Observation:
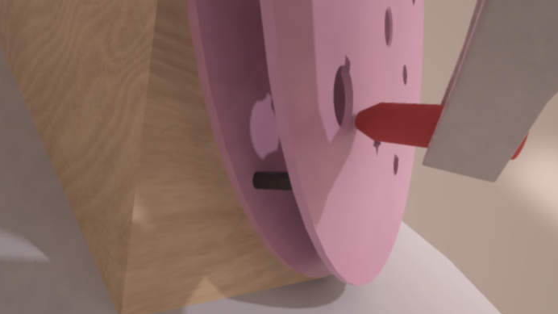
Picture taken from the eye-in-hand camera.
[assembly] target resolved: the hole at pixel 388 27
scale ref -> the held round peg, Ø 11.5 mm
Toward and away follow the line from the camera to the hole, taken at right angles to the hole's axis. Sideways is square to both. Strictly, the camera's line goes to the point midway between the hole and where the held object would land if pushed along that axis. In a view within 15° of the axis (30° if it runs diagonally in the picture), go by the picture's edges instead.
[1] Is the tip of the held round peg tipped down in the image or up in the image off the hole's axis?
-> up

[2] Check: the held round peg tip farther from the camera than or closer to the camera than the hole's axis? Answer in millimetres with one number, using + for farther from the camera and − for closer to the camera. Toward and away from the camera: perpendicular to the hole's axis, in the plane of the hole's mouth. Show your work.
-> Tip at x=360, y=120, hole at x=388, y=27
Gap along the axis ≈ 1.2 mm
Pushed straight in, it lands at x=356, y=120
Its miss has a component of 33.3 px closer to the camera
Scale that way ≈ 0.7 px/mm
Offset = 33.3 / 0.7 = 47.6 mm
Answer: -47.6

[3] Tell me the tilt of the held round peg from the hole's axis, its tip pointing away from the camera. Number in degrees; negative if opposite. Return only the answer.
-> 21

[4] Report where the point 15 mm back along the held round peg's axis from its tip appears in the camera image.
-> x=404, y=124

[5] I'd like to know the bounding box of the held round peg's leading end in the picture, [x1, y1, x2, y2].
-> [354, 110, 366, 129]

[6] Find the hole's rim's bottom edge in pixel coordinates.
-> x=388, y=45

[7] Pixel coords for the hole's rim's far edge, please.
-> x=392, y=28

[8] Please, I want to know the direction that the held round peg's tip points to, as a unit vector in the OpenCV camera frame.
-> [-0.61, -0.30, 0.73]

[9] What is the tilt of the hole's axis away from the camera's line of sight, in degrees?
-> 78

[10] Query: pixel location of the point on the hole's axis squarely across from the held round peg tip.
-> x=392, y=26
